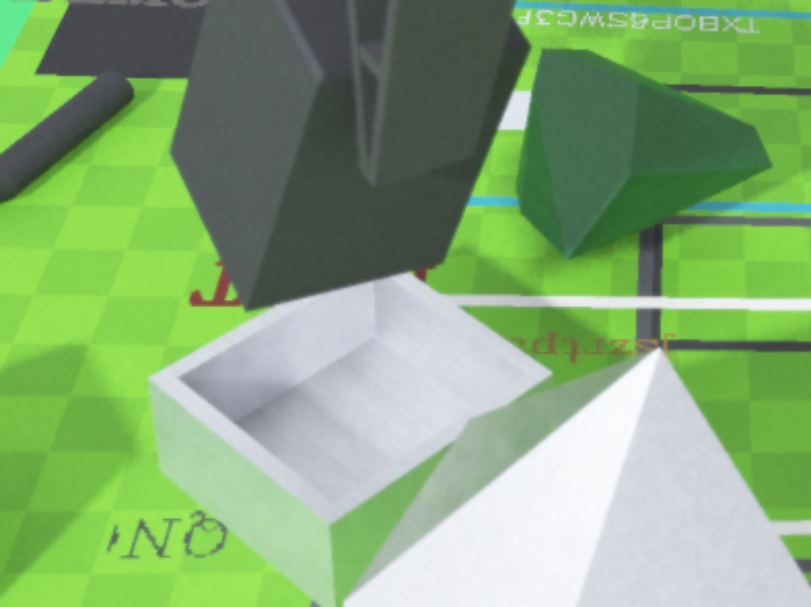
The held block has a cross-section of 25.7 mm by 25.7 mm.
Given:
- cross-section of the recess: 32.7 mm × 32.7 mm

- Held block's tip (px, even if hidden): (306, 211)
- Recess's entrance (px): (354, 375)
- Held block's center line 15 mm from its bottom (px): (332, 134)
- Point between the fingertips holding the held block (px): (352, 86)
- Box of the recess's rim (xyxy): [176, 265, 526, 502]
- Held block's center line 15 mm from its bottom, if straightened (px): (299, 115)
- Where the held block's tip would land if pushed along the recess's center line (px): (320, 401)

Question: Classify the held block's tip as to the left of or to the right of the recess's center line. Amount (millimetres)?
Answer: 4.6 mm left

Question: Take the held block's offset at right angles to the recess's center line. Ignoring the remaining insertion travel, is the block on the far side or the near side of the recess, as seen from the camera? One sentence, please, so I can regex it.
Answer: It is on the near side.

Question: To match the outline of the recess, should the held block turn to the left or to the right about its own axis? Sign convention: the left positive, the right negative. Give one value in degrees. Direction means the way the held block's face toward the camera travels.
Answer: -15

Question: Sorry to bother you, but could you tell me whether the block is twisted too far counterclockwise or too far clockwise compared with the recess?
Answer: Clockwise

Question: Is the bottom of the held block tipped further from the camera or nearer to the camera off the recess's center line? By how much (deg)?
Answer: 13 degrees further

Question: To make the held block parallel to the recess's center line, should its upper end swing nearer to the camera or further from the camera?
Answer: Further

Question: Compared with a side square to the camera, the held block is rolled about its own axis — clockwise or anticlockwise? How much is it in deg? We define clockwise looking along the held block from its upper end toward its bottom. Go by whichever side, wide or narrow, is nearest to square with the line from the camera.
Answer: 36 degrees anticlockwise

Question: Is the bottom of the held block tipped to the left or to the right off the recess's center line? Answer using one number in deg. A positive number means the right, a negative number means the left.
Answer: -14
